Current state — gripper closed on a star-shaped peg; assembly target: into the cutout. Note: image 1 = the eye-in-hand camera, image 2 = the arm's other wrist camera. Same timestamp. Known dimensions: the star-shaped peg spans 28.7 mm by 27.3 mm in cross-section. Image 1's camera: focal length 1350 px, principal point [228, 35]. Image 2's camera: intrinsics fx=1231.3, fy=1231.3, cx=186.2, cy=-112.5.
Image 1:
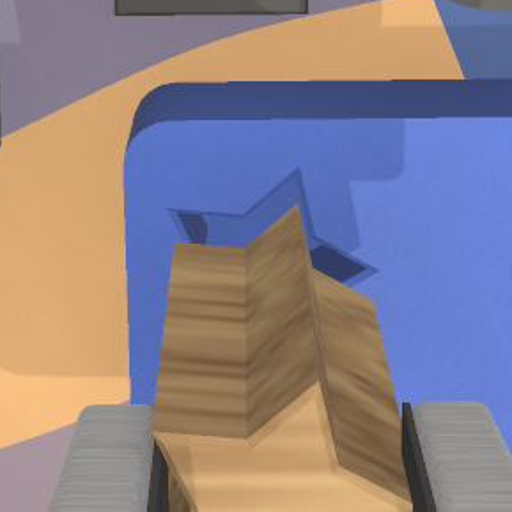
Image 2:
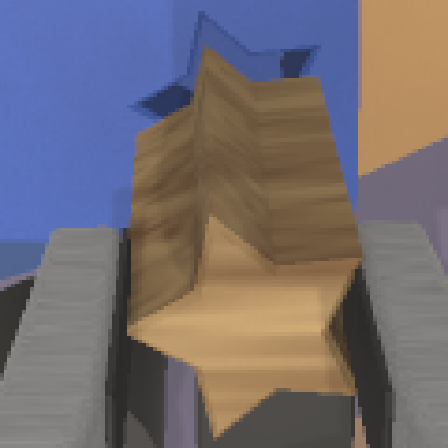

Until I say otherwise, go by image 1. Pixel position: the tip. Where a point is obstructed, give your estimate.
[263, 298]

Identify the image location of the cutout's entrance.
[262, 272]

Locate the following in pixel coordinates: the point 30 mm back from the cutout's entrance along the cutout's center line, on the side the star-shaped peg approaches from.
[267, 371]

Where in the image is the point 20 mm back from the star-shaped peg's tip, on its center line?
[266, 366]

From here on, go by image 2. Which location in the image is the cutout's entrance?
[234, 105]

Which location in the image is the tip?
[236, 129]

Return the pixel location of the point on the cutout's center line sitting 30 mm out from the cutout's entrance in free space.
[241, 196]

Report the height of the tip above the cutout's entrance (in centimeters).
0.9

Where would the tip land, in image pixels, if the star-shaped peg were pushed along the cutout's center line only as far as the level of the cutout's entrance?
[234, 105]

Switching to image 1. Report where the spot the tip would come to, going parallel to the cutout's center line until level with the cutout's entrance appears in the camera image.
[262, 272]

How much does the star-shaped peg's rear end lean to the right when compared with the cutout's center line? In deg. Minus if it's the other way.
0

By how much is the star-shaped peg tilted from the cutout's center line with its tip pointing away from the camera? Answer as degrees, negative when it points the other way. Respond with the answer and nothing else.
1

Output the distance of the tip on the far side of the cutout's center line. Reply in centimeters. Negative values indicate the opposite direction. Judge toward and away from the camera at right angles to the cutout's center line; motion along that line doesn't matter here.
0.0

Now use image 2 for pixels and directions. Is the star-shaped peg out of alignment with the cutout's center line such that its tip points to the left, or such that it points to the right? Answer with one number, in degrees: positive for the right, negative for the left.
0
